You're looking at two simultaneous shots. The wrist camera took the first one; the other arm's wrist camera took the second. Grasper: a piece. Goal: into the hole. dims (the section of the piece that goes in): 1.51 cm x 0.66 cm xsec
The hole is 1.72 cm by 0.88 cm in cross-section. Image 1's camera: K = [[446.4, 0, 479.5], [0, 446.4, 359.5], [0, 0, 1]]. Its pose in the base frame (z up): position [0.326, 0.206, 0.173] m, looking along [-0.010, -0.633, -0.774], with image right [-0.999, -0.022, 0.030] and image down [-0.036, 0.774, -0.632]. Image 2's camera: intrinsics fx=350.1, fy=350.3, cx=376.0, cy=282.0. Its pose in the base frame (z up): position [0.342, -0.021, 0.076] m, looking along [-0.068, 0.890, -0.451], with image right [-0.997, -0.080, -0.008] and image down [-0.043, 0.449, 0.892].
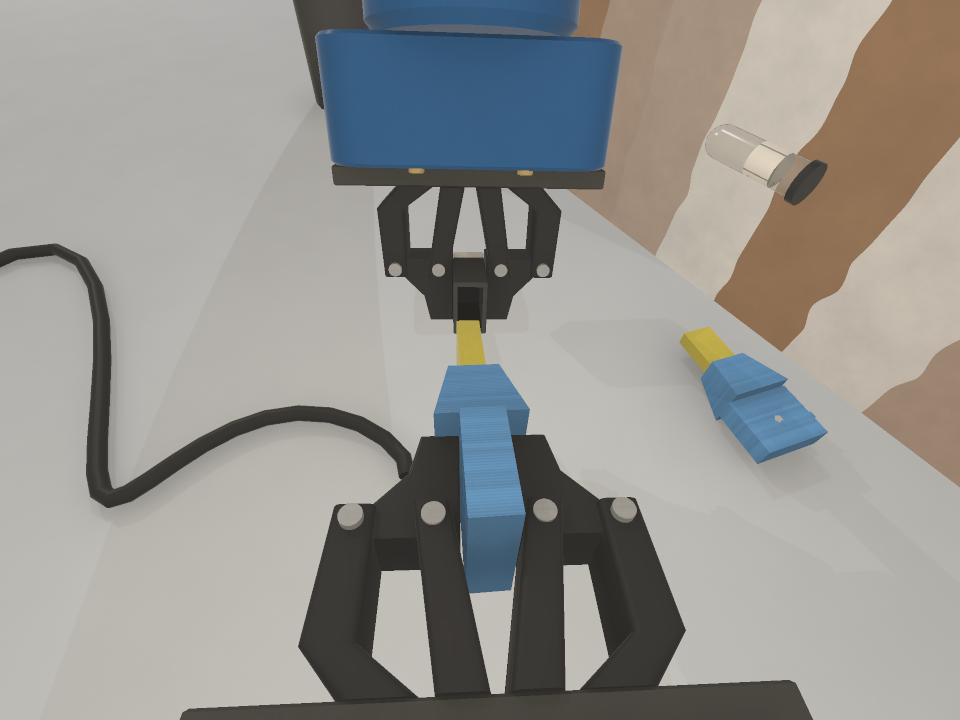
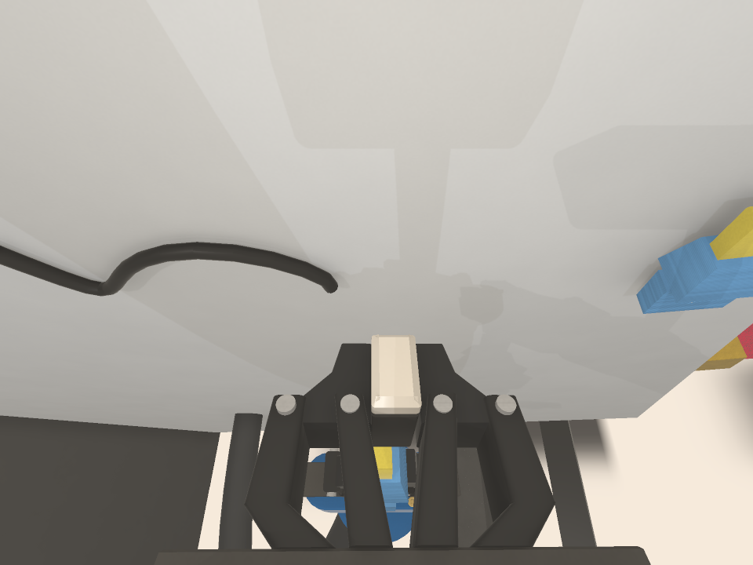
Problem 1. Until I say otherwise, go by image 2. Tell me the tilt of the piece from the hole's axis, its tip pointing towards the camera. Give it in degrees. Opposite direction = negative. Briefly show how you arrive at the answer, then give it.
Tip at [382, 445]
50 mm back along its center line: [384, 469]
If it were straight, that would be at [379, 482]
The difference has a component of 12.5 px away from the camera
At about 2.37 px/mm, that's 12.5 / 2.37 = 5.3 mm
Its tail end leans asin(5.3 / 50) = 6° that way, so its tip points towards the camera
Answer: +6
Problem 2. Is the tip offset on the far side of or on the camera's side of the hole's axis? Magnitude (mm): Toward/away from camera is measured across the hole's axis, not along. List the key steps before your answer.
Image 2: tip at [382, 445], hole at [389, 413]
Image 1: tip at [467, 339], hole at [470, 309]
Let g be the gap along the axis, d the offset away from image 2's camera, and s the offset to the right in image 2
s ≈ -1.3 mm
In image 2 it looks 11.3 mm out along the axis: 0.38 g - 0.92 d - 0.01 s = 11.3
In image 1 it looks 9.0 mm out along the axis: 0.48 g + 0.88 d - 0.05 s = 9.0
Solving: g = 23.4 mm, d = -2.6 mm
Answer: 2.6 mm to the camera's side
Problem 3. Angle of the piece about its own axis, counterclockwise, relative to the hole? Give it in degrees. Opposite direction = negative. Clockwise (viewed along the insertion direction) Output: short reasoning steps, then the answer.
Across its tip, its midline runs from [373, 446] to [391, 445]
Matched to the hole, that would run from [373, 446] to [391, 445]
So it's rolled about 0°
Answer: 0
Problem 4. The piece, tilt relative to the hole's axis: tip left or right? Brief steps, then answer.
Tip at [382, 445]
50 mm back along its center line: [384, 469]
If it were straight, that would be at [379, 482]
The difference has a component of 3.5 px right
At about 2.15 px/mm, that's 3.5 / 2.15 = 1.6 mm
Its tail end leans asin(1.6 / 50) = 2° that way, so its tip points left
Answer: Left
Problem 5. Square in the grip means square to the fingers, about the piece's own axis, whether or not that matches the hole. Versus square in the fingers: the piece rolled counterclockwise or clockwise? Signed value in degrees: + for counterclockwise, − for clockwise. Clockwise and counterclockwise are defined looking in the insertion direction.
0
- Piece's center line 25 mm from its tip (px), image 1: [473, 398]
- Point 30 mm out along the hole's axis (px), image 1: [473, 358]
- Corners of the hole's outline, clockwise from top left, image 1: [457, 287], [483, 287], [481, 330], [457, 330]
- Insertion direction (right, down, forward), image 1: [-0.05, -0.57, 0.82]
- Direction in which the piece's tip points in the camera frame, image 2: [-0.03, -0.60, -0.80]
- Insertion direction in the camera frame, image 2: [0.02, -0.68, -0.74]
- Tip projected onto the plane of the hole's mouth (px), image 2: [384, 420]
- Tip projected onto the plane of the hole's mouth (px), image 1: [465, 303]
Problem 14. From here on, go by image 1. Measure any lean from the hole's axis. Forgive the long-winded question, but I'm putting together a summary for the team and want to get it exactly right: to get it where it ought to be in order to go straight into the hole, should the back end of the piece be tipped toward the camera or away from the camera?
Toward
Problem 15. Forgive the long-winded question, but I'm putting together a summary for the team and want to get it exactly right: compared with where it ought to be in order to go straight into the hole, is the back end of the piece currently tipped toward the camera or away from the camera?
Away
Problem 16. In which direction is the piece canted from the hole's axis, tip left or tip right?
Left
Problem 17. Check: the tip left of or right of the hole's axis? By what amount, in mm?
1.5 mm left
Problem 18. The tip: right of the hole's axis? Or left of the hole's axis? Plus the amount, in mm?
1.5 mm left
